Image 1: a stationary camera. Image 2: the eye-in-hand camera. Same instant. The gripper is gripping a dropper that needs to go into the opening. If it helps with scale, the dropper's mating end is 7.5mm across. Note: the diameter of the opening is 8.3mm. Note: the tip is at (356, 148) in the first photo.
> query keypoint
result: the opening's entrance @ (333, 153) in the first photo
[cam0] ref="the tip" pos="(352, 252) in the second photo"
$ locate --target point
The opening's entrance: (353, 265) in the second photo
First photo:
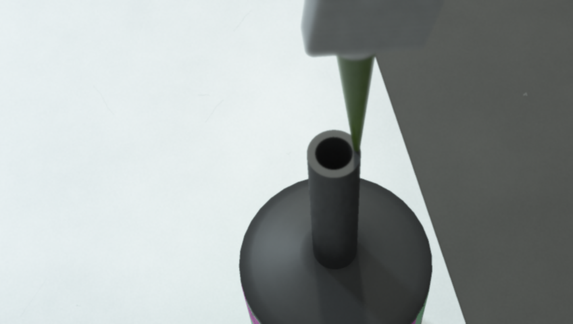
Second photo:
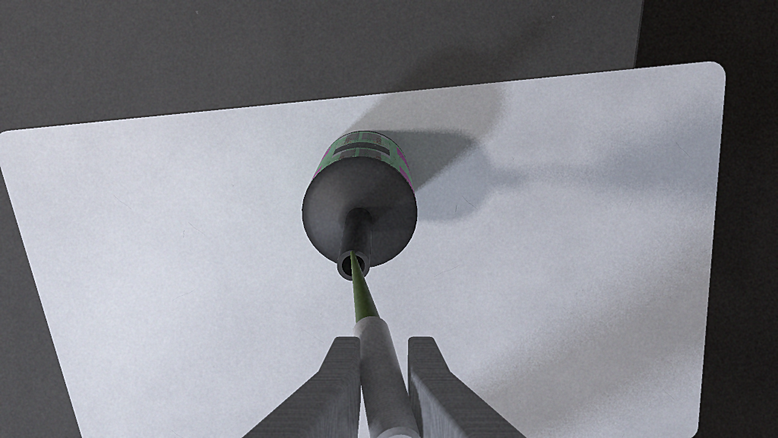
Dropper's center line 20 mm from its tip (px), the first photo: (356, 113)
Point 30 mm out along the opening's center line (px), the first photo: (332, 79)
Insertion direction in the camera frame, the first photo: [0.05, 0.46, 0.88]
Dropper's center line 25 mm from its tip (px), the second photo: (359, 283)
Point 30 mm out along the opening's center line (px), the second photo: (348, 302)
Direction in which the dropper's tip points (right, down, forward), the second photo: [-0.14, -0.34, 0.93]
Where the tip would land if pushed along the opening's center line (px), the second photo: (352, 252)
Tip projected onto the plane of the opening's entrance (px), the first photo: (356, 149)

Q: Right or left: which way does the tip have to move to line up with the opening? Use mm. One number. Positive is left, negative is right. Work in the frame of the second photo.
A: -0.9

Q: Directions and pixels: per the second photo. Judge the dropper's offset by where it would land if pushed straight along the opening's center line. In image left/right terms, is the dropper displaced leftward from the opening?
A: Yes

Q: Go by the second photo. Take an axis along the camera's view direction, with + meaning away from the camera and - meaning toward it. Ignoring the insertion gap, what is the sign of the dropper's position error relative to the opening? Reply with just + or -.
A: -

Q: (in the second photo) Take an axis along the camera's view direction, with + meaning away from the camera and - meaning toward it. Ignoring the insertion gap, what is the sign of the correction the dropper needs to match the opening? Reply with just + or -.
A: +

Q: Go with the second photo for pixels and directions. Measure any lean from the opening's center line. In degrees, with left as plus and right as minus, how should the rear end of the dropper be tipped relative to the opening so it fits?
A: +8.1°

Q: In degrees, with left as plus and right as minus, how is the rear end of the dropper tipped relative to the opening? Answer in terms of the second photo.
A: -8.1°

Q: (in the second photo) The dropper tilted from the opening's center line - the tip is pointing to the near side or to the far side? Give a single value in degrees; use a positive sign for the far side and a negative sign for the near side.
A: -1.4
